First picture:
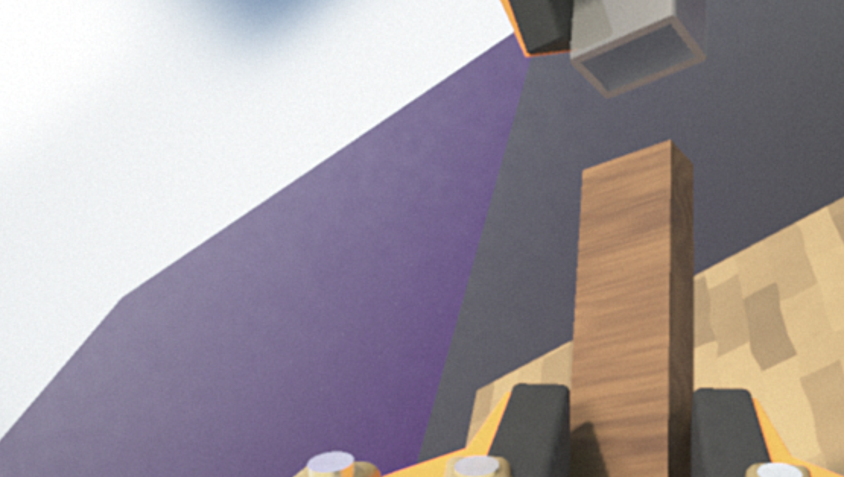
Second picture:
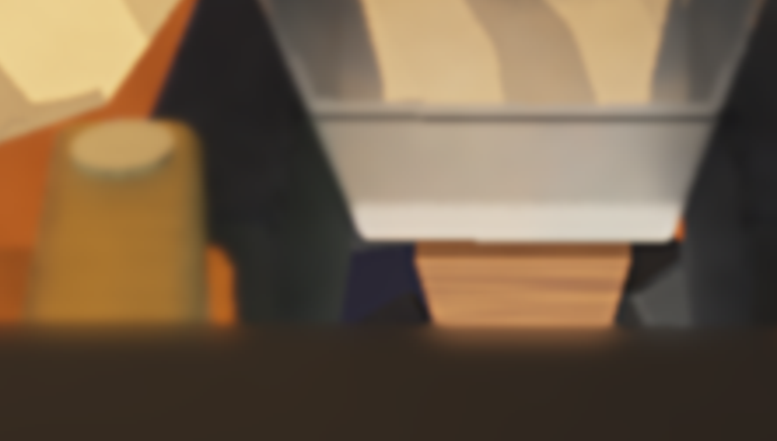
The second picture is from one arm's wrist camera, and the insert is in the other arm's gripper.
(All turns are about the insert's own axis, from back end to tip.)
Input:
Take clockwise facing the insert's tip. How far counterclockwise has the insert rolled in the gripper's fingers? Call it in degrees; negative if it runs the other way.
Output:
-32
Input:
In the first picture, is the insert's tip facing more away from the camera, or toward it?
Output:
away
